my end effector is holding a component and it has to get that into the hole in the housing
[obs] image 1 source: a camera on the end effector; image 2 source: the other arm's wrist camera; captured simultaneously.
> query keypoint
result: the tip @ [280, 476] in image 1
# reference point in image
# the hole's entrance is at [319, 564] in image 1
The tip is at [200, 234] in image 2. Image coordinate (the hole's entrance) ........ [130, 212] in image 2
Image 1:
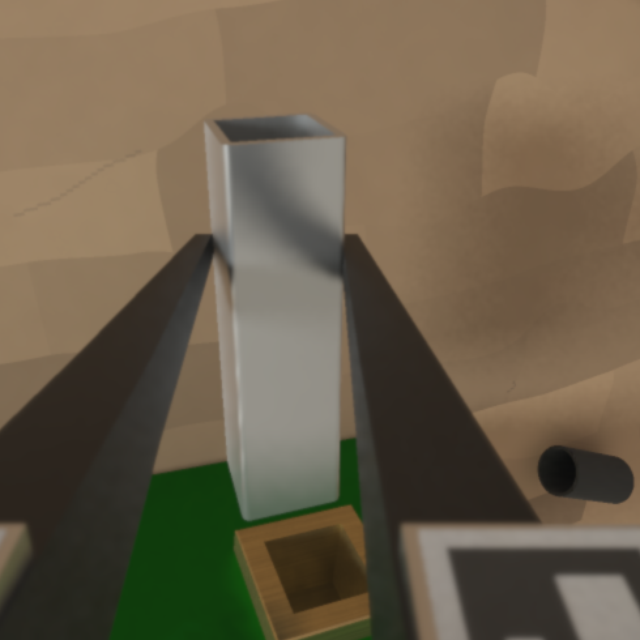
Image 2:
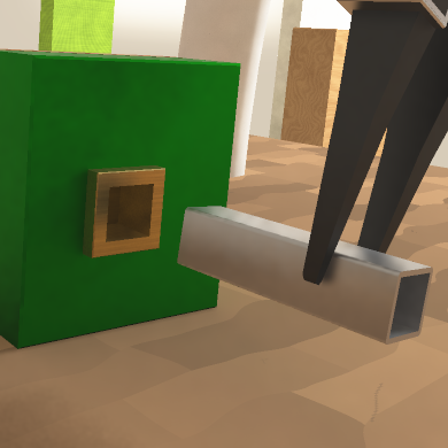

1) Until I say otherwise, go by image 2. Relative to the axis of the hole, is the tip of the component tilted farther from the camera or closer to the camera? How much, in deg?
Closer, 6 degrees
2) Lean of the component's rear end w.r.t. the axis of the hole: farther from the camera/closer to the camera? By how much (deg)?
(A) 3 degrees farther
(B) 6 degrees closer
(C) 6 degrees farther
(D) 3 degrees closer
C
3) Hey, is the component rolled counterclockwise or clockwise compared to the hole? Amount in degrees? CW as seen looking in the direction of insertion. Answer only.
Clockwise, 5 degrees
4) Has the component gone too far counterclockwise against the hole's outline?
No
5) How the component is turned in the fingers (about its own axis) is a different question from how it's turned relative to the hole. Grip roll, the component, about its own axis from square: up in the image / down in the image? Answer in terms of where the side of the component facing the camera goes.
Down
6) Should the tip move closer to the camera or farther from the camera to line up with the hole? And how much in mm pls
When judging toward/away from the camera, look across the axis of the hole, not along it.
Closer, 11 mm
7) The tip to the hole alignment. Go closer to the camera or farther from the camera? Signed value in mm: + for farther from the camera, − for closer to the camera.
-11
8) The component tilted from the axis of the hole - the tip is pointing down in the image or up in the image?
Down
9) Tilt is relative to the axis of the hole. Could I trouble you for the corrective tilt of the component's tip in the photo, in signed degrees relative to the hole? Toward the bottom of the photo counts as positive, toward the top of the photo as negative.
-2°
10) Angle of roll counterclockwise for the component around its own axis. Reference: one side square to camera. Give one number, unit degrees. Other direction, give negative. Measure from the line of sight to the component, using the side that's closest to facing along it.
14
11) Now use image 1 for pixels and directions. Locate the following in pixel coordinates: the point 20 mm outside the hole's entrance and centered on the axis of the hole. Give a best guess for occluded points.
[328, 497]
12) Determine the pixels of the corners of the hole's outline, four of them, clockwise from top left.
[263, 541], [341, 523], [378, 589], [293, 614]
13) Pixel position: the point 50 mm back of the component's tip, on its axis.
[275, 262]
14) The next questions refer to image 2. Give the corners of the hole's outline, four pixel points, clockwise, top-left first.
[109, 187], [153, 183], [149, 236], [105, 242]
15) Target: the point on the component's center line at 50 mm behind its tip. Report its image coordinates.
[329, 277]
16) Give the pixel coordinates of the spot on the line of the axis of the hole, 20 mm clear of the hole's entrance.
[165, 226]
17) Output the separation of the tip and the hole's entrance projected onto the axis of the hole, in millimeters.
26 mm
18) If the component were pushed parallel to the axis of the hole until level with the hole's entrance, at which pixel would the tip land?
[152, 216]
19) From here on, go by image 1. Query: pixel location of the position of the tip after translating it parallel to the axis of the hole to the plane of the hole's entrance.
[271, 567]
